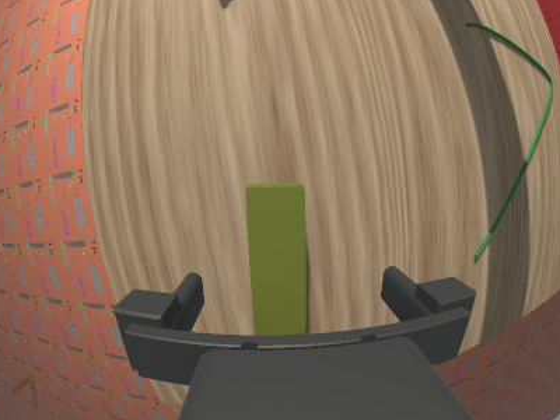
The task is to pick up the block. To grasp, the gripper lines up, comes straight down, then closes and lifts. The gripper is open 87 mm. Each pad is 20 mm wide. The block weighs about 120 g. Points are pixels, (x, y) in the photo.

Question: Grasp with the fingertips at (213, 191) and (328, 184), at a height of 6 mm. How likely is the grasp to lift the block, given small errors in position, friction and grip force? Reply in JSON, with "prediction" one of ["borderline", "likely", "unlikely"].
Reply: {"prediction": "likely"}
